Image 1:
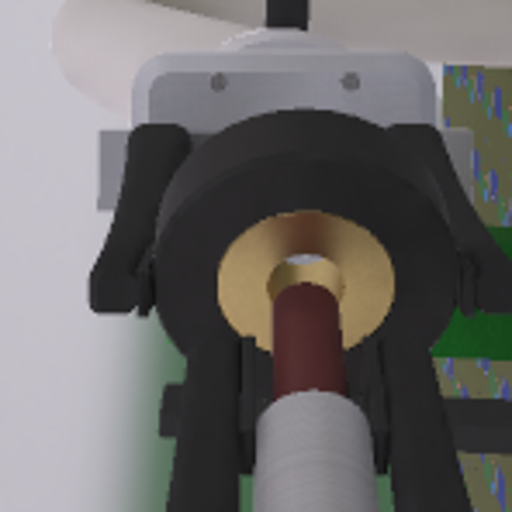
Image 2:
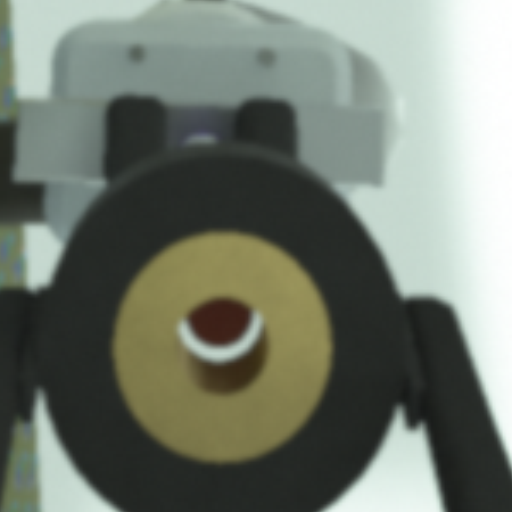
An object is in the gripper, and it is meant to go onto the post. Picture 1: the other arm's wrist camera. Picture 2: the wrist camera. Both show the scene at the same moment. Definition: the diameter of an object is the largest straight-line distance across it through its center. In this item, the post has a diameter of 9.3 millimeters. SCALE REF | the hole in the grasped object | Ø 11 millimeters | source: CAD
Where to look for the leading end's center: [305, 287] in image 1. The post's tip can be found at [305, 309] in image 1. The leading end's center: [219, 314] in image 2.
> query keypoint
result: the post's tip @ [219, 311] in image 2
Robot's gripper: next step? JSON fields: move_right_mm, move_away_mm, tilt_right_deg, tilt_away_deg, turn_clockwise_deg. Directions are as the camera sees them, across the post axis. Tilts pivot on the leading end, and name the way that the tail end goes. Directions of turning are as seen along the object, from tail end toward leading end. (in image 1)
{"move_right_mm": -0.2, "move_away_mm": 0.7, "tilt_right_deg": 0, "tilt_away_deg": 0, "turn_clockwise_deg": 0}
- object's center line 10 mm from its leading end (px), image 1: [303, 241]
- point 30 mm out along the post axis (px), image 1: [298, 179]
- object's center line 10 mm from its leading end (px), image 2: [222, 341]
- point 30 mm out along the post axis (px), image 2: [230, 403]
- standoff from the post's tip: 3.6 mm
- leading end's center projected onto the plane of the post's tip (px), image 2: [218, 305]
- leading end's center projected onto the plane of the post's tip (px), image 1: [307, 305]
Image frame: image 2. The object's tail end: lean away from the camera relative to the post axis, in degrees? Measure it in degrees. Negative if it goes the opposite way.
0
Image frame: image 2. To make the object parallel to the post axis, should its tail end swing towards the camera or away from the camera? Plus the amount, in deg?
0 degrees
